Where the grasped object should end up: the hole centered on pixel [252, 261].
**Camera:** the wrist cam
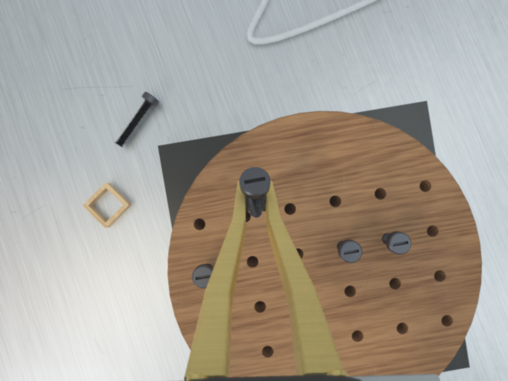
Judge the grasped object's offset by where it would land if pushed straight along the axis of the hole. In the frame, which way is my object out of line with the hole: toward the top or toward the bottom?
top

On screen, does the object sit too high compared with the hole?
Yes

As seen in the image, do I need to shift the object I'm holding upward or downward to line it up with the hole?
downward

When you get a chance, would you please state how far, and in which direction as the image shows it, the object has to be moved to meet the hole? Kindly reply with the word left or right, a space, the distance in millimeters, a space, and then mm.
left 2 mm

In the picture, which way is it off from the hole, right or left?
right

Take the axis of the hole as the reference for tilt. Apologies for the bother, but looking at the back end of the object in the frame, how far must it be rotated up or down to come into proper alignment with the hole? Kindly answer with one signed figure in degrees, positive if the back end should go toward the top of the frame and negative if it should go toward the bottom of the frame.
-22°

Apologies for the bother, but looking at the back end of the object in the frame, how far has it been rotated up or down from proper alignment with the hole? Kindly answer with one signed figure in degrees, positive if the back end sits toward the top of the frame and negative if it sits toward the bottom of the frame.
+22°
